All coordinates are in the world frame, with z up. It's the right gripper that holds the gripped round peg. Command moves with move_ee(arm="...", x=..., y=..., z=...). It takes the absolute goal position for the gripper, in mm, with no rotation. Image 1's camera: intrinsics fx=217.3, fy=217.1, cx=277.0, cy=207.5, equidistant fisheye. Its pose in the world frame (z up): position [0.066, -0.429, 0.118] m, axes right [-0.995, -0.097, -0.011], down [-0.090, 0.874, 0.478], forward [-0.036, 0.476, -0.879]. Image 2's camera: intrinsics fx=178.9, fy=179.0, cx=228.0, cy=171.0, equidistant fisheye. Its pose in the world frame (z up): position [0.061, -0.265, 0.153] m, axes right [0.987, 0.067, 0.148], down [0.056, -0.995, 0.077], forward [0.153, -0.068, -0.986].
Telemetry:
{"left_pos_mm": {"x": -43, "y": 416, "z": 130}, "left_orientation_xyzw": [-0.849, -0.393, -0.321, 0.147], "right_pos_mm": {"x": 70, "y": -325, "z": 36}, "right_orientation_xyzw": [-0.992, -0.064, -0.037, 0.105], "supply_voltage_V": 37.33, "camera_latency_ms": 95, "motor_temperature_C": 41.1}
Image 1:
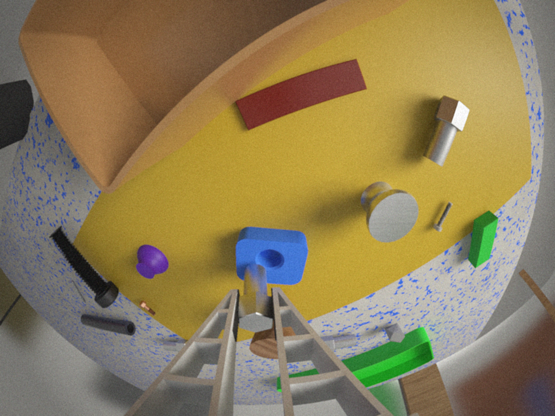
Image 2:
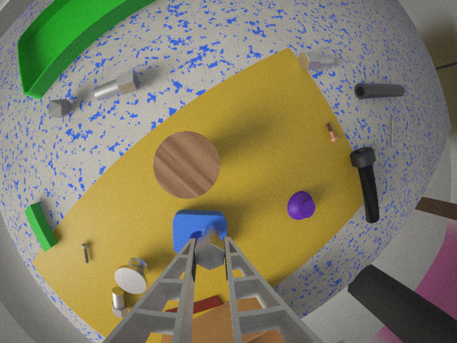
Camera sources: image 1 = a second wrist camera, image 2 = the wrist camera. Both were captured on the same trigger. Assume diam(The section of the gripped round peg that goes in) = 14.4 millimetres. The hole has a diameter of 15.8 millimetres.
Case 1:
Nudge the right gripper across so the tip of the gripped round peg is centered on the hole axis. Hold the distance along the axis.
move_ee(arm="right", x=61, y=-334, z=36)

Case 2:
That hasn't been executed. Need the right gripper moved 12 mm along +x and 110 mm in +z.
move_ee(arm="right", x=82, y=-325, z=146)
